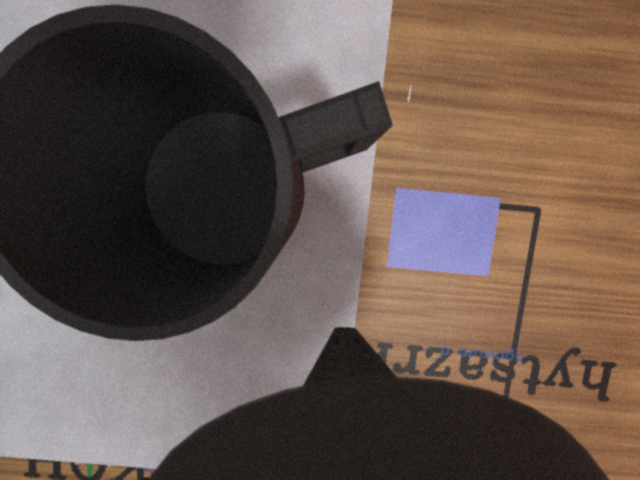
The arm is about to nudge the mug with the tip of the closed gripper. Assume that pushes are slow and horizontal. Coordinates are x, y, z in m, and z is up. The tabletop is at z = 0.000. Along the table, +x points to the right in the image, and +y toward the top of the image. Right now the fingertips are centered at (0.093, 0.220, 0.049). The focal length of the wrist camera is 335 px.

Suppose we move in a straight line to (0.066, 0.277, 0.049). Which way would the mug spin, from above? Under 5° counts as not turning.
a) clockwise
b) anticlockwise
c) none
b
